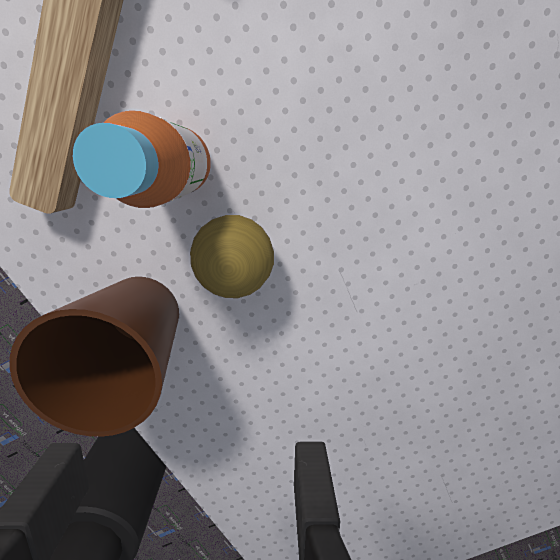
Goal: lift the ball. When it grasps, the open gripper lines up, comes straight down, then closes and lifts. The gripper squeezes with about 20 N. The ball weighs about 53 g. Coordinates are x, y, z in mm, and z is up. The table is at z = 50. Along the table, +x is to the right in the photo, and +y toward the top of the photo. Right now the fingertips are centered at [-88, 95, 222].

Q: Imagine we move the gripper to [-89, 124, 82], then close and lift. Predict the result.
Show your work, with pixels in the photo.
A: Open fingertips: [182, 254] and [279, 255]
Their height above the table: 32 mm
Way in: clear.
The fingers overlap it by 23 mm from their tips.
Width at the pads: 53 mm
Once gripped, the pads press on it about 10° from head-on.
Weight: about 53 g
Center of mass: [232, 256], 3 mm horizontally from the middle of where it's gripped
The pads can hold that.
Answer: It's held firmly, and lifts cleanly.

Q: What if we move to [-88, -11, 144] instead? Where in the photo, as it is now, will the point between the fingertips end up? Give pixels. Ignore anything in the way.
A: [232, 494]

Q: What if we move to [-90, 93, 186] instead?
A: [206, 396]

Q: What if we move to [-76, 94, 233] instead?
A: [227, 501]

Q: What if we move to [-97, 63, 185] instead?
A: [195, 453]

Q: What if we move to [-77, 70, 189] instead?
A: [240, 446]

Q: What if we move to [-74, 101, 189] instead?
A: [243, 381]

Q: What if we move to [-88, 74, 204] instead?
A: [205, 468]
